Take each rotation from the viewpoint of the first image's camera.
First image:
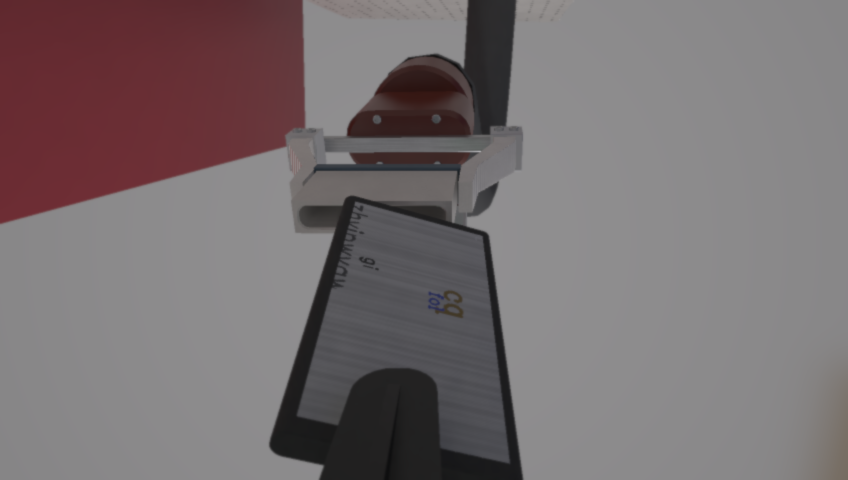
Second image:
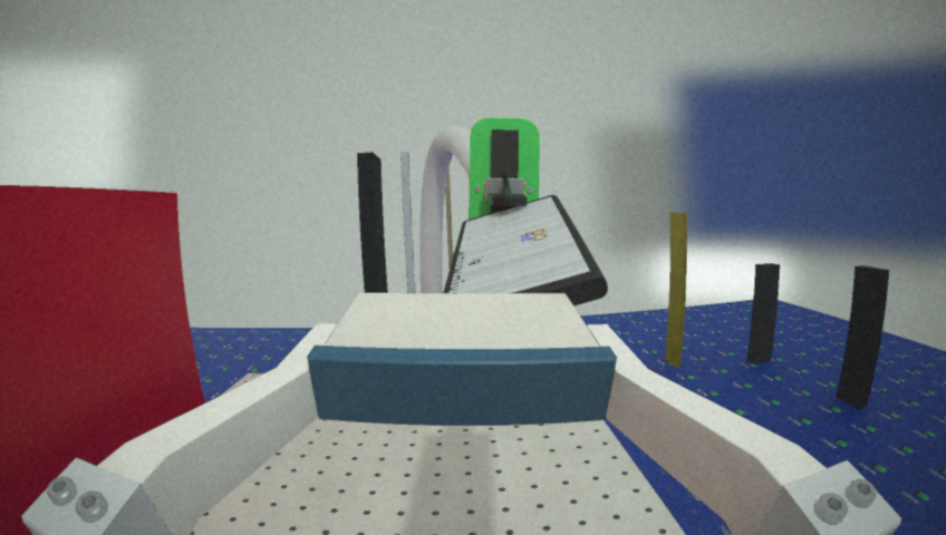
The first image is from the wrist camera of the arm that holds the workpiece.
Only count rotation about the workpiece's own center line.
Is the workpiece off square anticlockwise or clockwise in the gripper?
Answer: clockwise

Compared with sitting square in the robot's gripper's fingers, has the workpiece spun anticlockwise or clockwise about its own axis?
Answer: clockwise
